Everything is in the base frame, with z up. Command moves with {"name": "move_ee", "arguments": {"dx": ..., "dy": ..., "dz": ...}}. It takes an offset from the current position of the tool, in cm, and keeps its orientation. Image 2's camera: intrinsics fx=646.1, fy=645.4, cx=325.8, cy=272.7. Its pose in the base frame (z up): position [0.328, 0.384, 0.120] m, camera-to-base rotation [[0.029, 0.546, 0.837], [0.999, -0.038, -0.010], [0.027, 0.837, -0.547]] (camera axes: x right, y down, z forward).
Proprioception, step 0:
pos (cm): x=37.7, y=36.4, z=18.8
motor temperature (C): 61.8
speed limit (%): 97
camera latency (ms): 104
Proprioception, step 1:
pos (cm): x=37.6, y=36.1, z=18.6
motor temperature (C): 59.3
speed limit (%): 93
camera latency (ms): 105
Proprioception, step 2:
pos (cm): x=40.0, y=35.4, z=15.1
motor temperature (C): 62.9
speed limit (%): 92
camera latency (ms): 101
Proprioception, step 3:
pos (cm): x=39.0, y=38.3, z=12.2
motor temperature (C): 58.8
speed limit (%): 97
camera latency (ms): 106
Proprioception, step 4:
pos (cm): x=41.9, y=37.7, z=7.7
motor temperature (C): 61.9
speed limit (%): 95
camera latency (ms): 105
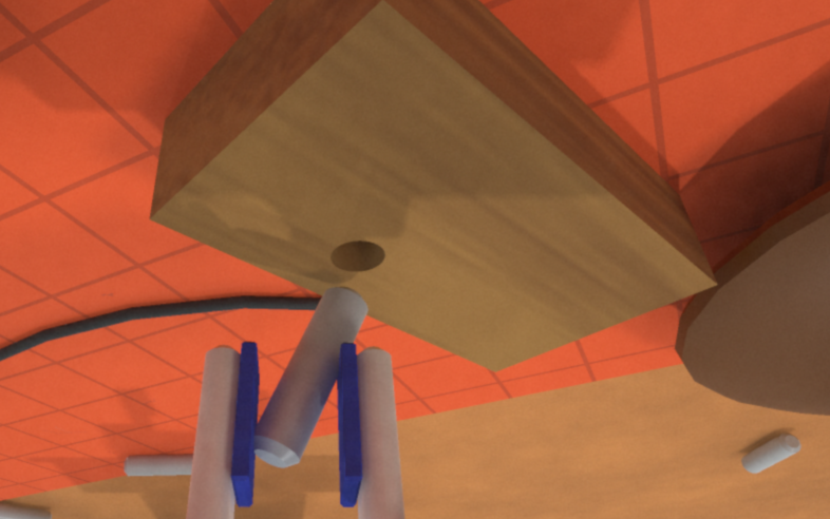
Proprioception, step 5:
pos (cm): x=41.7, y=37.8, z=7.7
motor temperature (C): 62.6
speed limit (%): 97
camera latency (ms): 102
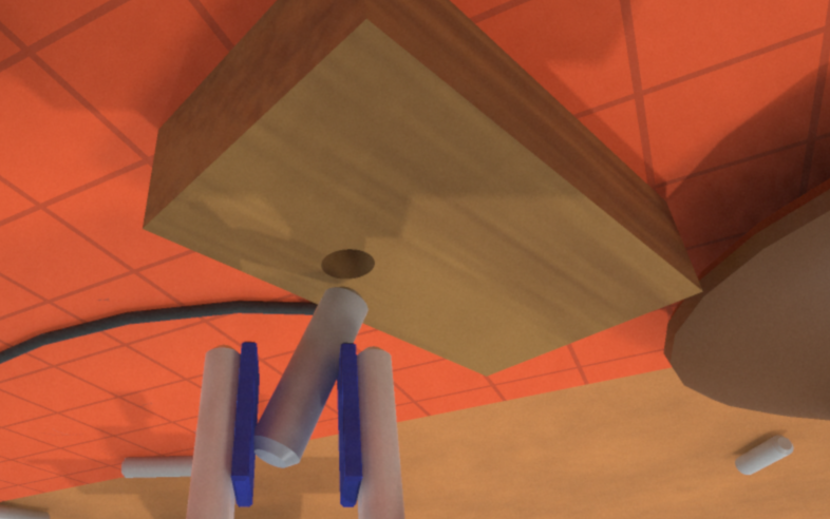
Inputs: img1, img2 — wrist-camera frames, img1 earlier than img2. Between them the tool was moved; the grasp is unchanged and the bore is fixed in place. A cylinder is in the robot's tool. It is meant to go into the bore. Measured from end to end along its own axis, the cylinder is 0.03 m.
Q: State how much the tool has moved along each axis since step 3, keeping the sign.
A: x=2.7, y=-0.5, z=-4.5

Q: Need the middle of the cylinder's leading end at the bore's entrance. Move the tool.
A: {"name": "move_ee", "arguments": {"dx": -0.4, "dy": 0.0, "dz": -0.4}}

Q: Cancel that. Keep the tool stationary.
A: {"name": "move_ee", "arguments": {"dx": 0.0, "dy": 0.0, "dz": 0.0}}
